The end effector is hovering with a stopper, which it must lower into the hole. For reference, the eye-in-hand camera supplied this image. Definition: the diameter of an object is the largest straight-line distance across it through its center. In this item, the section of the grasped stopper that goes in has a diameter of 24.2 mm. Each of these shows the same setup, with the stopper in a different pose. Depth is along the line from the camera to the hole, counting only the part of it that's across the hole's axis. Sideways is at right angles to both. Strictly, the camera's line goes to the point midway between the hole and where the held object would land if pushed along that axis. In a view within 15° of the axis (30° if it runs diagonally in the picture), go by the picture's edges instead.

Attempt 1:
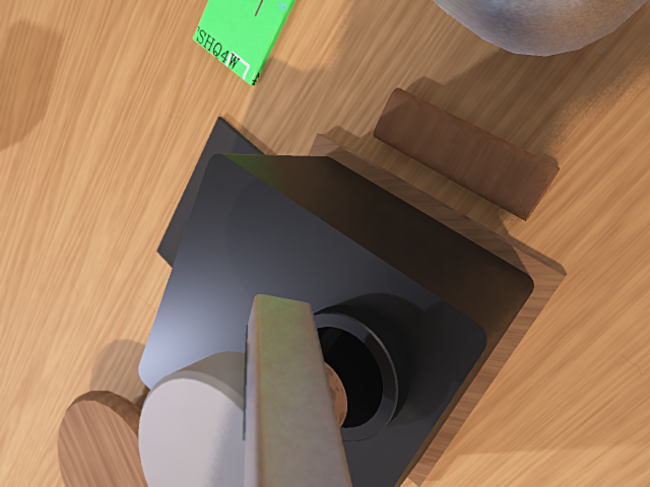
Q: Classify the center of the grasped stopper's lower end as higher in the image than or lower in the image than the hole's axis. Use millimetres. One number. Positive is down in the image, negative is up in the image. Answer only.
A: 0.1
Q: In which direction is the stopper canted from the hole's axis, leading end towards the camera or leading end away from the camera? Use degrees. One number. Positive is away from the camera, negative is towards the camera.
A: -1
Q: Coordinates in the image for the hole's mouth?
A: (335, 377)
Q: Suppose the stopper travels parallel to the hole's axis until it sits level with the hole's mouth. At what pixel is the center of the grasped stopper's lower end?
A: (335, 377)
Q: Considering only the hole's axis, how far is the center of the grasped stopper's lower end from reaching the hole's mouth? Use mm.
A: 11.0 mm

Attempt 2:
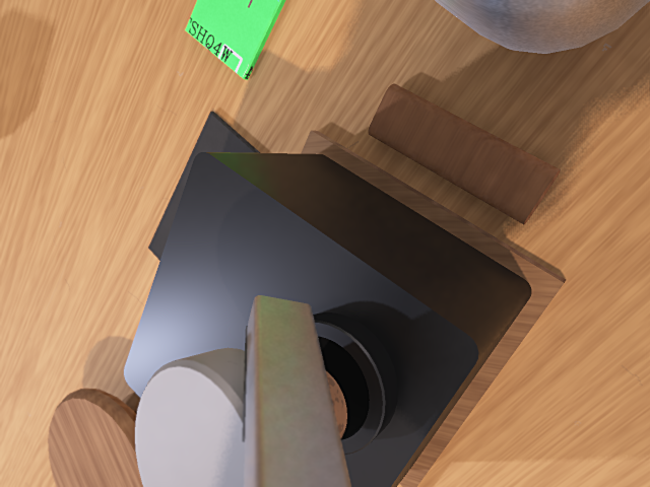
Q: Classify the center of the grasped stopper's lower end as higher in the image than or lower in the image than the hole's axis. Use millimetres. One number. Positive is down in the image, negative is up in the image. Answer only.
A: 2.0
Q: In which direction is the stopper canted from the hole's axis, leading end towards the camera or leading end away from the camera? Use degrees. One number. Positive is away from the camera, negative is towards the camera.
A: -1
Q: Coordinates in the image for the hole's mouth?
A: (320, 388)
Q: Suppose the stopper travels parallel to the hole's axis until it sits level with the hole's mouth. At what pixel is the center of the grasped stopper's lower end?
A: (326, 395)
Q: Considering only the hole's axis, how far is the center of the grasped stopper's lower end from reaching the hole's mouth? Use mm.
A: 5.8 mm

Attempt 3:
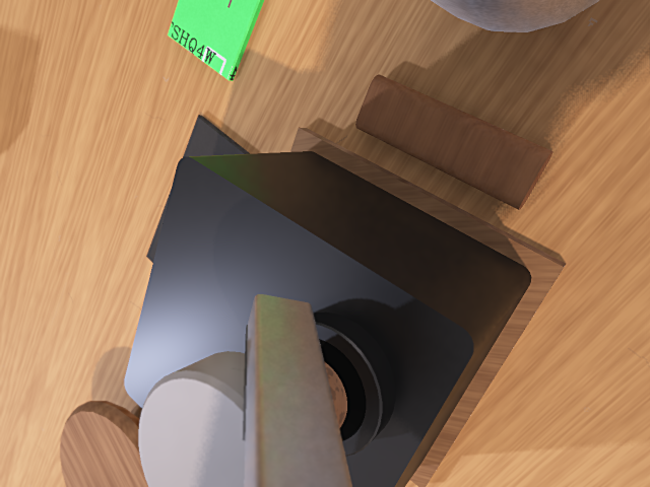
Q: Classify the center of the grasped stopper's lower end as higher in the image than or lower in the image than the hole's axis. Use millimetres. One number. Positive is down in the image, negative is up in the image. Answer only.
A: 0.0
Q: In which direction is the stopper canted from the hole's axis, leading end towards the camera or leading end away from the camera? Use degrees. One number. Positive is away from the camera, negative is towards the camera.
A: 2
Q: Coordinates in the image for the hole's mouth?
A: (316, 390)
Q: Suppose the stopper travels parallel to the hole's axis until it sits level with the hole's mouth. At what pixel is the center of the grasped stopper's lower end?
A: (316, 390)
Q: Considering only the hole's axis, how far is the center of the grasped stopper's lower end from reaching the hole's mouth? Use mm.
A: 2.5 mm

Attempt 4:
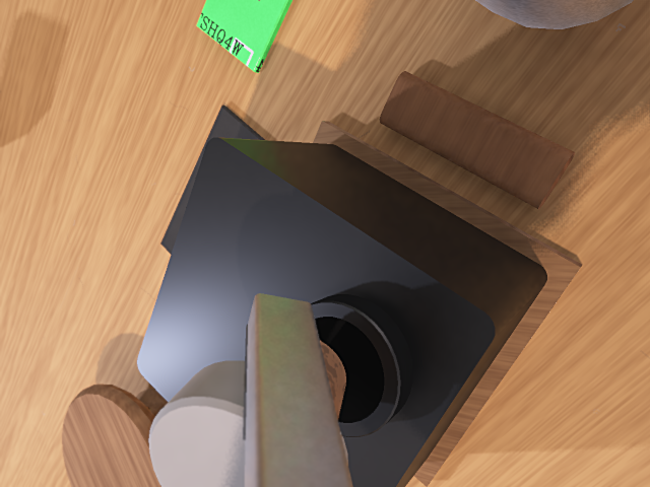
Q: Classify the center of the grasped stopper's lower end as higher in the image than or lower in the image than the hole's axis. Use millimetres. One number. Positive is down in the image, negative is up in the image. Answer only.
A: -3.1
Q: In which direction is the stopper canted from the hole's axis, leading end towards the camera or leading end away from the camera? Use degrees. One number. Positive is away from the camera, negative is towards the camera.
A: 0
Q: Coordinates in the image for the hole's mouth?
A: (334, 369)
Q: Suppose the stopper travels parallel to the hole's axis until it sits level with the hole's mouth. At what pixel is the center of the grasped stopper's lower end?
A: (320, 362)
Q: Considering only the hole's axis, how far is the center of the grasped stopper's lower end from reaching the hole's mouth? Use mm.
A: 5.8 mm

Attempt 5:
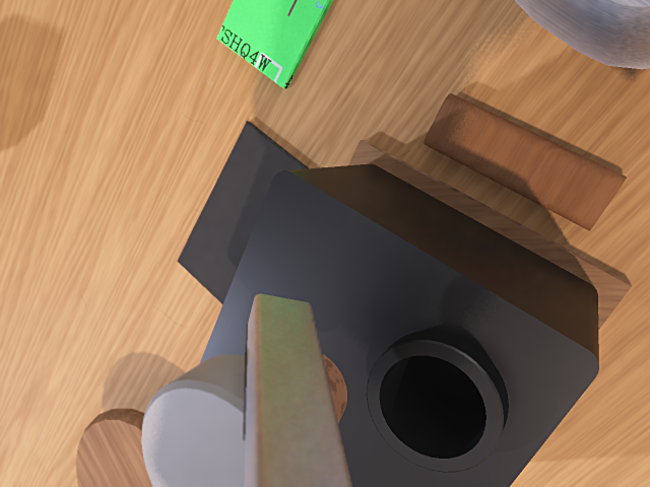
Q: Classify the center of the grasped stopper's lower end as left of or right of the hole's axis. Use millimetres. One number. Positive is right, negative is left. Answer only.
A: -22.4
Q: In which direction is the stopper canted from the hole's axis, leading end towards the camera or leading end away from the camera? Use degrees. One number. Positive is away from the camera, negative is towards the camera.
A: -3
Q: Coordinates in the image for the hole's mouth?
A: (430, 407)
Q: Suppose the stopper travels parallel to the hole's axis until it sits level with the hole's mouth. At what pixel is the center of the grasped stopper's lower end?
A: (340, 360)
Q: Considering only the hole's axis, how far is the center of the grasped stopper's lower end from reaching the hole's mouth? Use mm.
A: 15.4 mm

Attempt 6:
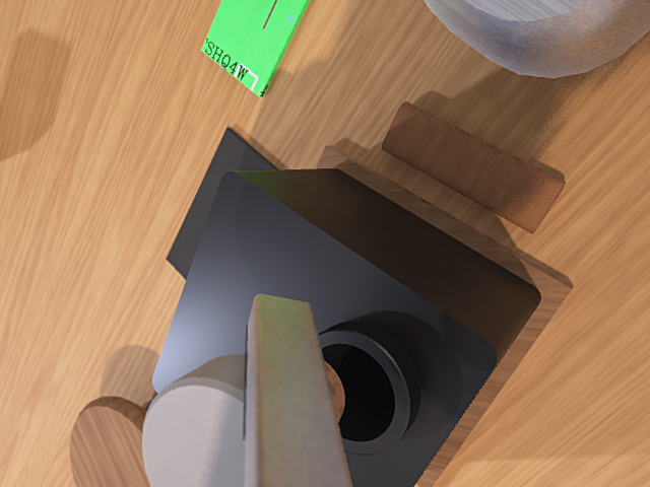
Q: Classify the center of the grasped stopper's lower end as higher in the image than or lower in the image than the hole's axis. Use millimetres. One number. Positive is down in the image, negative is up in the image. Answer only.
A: -5.8
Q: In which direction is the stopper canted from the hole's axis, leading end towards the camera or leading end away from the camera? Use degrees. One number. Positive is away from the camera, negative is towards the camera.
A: 3
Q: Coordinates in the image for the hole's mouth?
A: (348, 392)
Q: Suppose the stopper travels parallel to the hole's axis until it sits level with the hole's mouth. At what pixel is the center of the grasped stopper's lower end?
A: (338, 369)
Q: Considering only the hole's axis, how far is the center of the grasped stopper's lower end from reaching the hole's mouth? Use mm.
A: 14.1 mm
